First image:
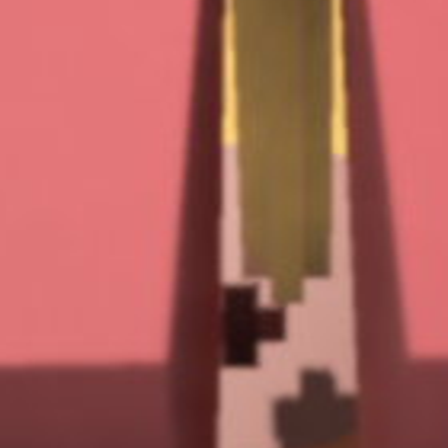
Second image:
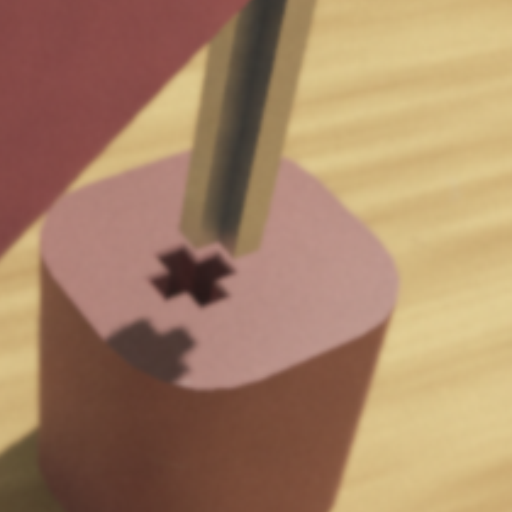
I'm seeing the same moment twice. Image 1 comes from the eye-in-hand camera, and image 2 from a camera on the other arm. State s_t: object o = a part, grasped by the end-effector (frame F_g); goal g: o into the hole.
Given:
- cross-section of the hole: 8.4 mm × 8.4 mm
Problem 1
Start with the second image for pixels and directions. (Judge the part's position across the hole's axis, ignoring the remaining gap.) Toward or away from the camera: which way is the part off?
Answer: Toward the camera
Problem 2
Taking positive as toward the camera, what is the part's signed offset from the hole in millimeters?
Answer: +4 mm
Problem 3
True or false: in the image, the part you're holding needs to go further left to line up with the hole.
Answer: True
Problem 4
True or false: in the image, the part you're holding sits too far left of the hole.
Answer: False
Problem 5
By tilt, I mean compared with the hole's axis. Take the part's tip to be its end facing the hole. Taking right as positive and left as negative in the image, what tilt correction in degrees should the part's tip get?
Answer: 2°
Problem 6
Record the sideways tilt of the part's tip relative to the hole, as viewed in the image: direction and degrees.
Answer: Left, 2°
